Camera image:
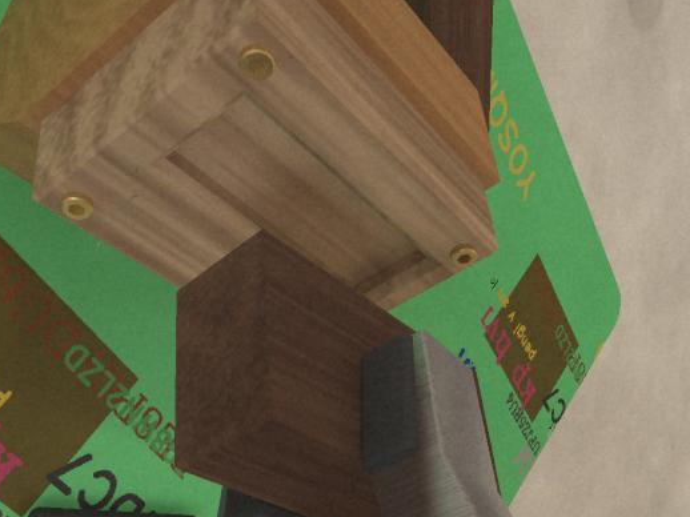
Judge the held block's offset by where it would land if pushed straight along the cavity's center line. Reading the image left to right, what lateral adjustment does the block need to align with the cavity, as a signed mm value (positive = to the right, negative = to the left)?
-3.6 mm

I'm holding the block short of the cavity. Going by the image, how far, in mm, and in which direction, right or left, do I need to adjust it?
3.6 mm, left

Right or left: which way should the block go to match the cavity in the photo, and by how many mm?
Left, 3.6 mm

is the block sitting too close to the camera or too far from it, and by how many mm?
too close to the camera, 5.7 mm

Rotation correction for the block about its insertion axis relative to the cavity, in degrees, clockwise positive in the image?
+3

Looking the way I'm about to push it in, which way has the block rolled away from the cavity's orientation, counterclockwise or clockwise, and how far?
Counterclockwise, 3°.

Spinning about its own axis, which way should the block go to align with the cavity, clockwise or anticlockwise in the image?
It should go clockwise.
